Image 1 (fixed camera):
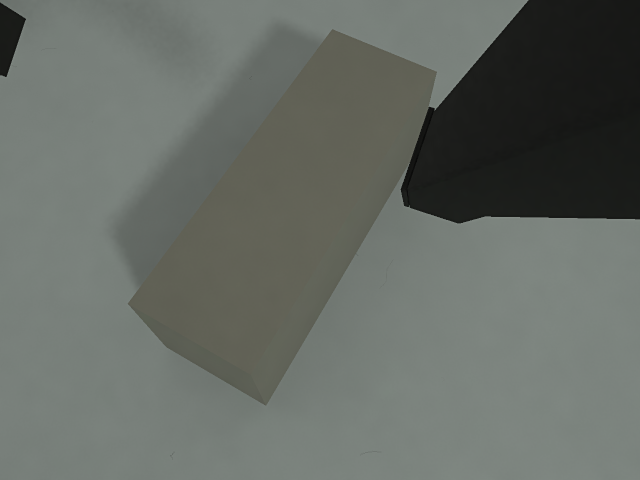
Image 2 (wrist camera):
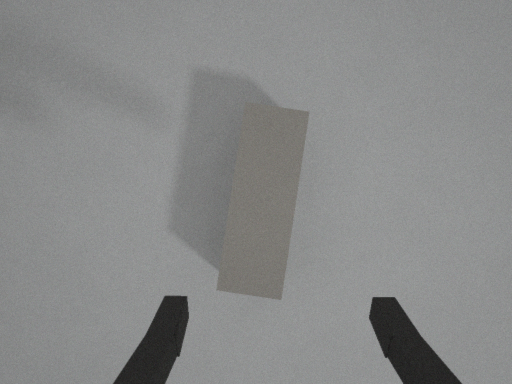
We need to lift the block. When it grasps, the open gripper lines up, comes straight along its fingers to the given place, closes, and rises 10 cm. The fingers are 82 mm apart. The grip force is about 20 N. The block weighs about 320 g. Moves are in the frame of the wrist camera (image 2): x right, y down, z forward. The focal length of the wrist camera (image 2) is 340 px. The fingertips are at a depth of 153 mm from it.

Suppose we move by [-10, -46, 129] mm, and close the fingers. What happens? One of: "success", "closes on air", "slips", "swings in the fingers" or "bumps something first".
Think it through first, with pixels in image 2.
Open fingertips: [207, 198] and [306, 199]
Their height above the table: 21 mm
Way in: clear.
The fingers overlap it by 37 mm from their tips.
Width at the pads: 50 mm
Once gripped, the pads press on it about 5° from head-on.
Weight: about 320 g
Center of mass: [262, 200]
The pads can hold that.
Answer: success

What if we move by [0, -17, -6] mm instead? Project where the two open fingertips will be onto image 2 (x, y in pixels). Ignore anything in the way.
[185, 271] and [375, 272]

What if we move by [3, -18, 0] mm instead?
[194, 266] and [376, 267]
